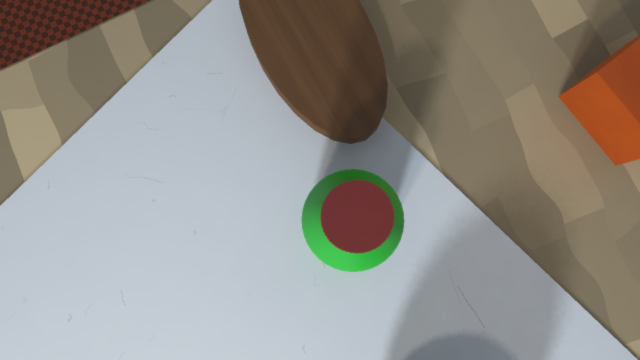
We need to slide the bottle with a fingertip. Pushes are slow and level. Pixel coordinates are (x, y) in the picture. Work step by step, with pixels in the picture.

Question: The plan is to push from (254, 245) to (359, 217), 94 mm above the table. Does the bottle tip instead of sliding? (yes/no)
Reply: Center of mass: (349, 222)
The push is 94 mm up, and the edge of the base is 22 mm past the center of mass.
Tipping takes table friction over about 0.2, and most tables have more.
Answer: yes
